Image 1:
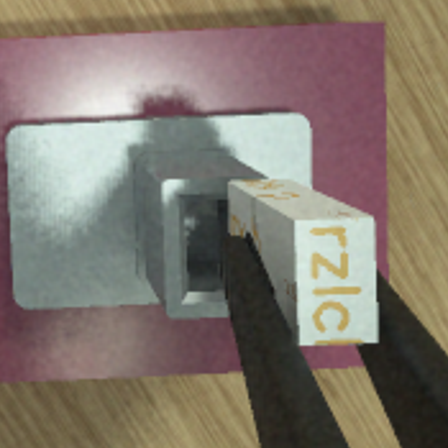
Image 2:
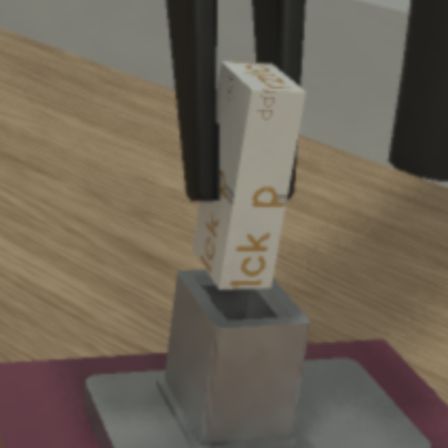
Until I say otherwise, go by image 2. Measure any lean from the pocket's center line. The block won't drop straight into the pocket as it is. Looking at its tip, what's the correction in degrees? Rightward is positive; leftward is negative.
+2°
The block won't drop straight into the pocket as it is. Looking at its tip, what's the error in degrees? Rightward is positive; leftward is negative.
-2°
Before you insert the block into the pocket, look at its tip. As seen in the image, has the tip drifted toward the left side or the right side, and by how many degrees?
The left side, 2 degrees
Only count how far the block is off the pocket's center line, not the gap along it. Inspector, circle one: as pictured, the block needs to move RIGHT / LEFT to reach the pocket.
Right
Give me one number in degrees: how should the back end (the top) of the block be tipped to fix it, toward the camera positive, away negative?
-2°
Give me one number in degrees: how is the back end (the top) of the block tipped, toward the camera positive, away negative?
+2°
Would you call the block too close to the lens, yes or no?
Yes
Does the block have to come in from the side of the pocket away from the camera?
No
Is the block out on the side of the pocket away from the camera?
No
